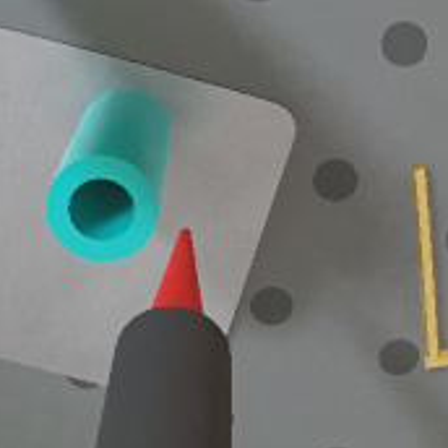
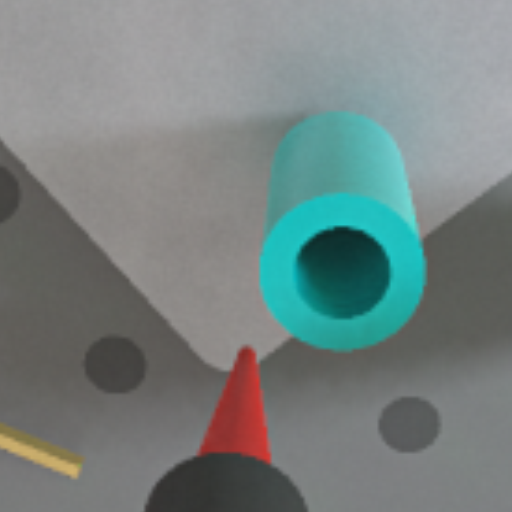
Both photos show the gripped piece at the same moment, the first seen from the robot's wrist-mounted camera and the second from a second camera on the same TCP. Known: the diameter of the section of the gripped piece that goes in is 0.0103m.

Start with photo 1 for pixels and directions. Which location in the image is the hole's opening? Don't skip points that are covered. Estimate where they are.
[101, 210]
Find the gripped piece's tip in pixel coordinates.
[185, 233]
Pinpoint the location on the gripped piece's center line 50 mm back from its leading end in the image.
[171, 374]
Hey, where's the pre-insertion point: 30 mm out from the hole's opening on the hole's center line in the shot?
[79, 280]
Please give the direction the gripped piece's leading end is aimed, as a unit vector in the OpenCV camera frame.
[0.00, -0.49, 0.87]
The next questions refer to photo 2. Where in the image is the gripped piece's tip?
[247, 353]
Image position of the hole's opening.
[342, 273]
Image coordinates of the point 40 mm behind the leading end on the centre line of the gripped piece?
[229, 501]
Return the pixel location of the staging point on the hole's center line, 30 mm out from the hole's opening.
[346, 365]
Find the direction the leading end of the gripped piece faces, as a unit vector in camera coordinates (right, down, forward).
[0.00, -0.49, 0.87]
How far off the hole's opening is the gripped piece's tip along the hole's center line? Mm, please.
1 mm
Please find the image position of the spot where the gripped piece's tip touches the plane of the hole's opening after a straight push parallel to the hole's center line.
[247, 349]
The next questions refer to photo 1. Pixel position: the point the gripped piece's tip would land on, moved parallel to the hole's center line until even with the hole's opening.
[185, 230]
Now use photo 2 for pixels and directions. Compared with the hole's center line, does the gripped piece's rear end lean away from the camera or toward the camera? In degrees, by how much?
0°
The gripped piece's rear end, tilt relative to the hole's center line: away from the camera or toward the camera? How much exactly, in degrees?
0°
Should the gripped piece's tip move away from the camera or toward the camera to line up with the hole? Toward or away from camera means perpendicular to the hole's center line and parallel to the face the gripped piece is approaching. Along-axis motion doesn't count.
Toward
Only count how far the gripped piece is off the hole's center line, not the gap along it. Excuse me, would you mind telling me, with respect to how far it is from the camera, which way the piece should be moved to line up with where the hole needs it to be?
Nearer the camera
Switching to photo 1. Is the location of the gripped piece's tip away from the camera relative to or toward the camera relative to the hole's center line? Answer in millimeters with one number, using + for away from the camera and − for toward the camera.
1
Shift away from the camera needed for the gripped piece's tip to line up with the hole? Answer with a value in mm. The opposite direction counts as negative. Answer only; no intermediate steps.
-1
